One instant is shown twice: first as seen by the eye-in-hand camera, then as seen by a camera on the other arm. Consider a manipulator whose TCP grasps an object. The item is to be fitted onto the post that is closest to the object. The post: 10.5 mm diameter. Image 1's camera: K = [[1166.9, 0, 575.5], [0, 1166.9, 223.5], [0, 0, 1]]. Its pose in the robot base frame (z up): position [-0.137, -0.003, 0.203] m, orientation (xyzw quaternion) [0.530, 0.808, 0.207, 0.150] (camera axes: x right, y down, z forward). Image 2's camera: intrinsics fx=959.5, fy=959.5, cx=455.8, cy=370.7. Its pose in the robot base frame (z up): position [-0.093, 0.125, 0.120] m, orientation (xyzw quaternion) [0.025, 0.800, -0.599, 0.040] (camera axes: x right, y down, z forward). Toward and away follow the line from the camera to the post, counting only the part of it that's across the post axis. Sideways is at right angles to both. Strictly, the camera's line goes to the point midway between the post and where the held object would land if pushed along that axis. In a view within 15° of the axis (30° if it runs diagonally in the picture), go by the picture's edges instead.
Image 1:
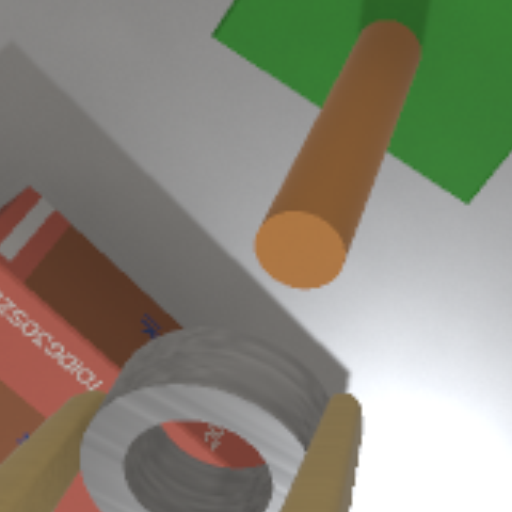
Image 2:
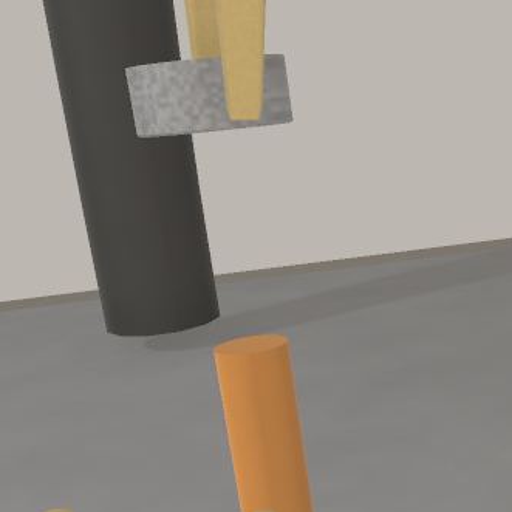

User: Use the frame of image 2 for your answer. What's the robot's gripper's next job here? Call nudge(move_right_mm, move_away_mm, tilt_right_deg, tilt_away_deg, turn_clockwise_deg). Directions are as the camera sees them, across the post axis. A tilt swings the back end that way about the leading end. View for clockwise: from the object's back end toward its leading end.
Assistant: nudge(0.0, 0.0, 0, 0, 0)
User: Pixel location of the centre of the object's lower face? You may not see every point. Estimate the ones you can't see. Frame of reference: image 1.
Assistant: (226, 415)
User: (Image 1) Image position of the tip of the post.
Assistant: (299, 250)
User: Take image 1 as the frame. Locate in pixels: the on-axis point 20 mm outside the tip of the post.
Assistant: (254, 352)
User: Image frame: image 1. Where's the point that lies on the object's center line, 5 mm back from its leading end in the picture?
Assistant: (210, 450)
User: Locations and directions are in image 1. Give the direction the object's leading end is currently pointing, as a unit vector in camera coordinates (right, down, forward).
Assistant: [0.02, -0.49, 0.87]
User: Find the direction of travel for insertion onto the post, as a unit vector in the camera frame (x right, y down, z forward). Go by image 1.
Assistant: [0.02, -0.49, 0.87]
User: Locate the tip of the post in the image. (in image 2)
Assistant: (251, 344)
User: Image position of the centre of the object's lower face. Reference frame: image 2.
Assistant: (216, 129)
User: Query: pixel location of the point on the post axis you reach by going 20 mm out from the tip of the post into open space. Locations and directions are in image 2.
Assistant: (228, 203)
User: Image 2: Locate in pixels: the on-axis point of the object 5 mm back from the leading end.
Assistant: (210, 91)
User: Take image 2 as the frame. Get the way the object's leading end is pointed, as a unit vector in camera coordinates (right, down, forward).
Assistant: [0.09, 0.96, 0.28]
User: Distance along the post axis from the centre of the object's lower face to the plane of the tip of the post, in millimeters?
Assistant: 29.9 mm
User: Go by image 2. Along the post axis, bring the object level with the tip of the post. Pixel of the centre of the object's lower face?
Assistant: (251, 344)
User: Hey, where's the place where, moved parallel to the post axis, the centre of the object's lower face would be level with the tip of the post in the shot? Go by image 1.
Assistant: (299, 250)
